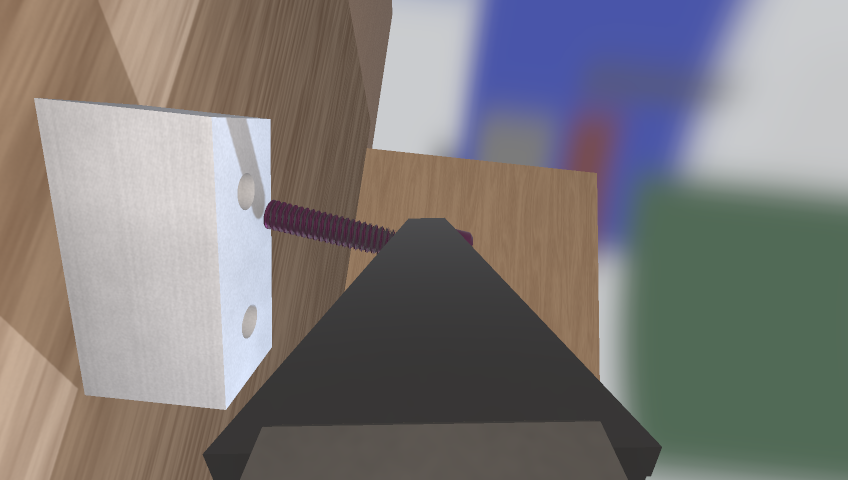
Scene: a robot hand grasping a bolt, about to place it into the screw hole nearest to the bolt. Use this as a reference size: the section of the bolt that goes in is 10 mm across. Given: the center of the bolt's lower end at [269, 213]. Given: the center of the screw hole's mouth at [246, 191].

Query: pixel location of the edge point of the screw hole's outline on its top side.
[248, 173]

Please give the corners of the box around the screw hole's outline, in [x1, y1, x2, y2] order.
[237, 172, 254, 210]

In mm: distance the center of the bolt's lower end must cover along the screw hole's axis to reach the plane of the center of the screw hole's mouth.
2.6 mm

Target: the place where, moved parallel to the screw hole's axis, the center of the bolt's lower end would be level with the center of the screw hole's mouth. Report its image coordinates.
[261, 213]

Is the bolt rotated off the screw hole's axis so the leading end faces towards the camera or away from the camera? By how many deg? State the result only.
0°

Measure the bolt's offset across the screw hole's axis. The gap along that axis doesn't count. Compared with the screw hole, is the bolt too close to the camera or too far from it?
Too far

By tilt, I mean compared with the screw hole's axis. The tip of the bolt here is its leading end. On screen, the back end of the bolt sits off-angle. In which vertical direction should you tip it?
Up

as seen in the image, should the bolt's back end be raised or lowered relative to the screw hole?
it should be raised.
